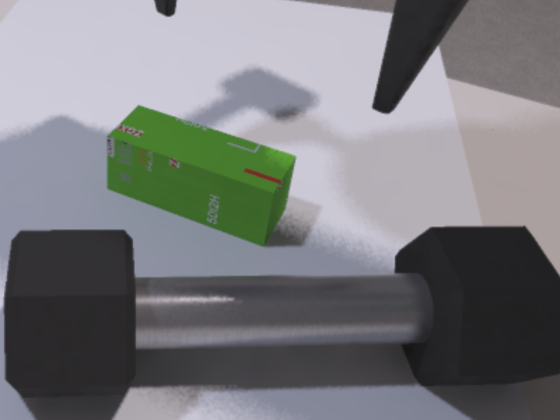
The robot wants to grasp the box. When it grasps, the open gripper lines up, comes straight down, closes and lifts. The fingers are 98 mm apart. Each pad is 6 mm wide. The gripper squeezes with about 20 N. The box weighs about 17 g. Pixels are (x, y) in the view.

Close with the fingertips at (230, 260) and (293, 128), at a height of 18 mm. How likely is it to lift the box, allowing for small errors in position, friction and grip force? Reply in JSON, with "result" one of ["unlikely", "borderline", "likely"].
{"result": "borderline"}
